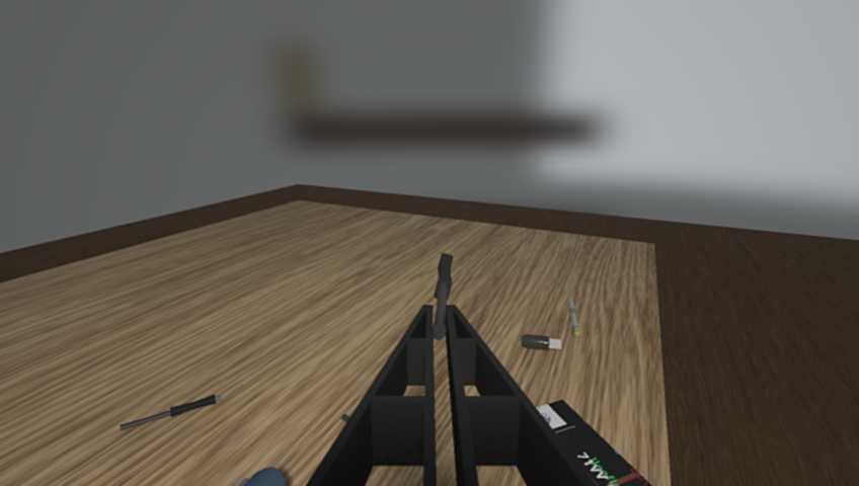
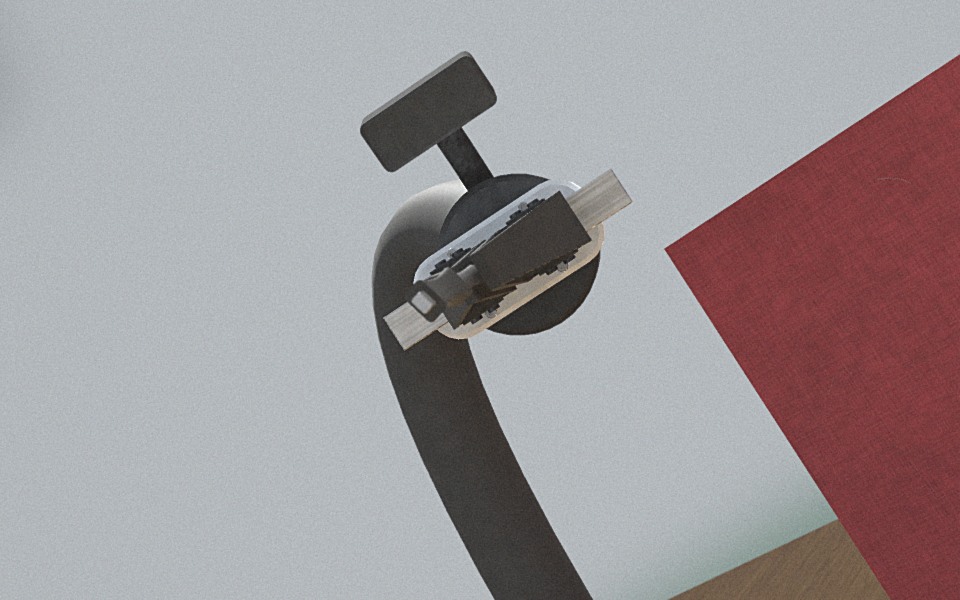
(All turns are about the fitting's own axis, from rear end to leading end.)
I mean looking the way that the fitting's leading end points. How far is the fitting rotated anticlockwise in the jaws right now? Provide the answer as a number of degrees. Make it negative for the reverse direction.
-14
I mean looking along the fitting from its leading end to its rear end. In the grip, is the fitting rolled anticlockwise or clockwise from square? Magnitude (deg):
14 deg anticlockwise
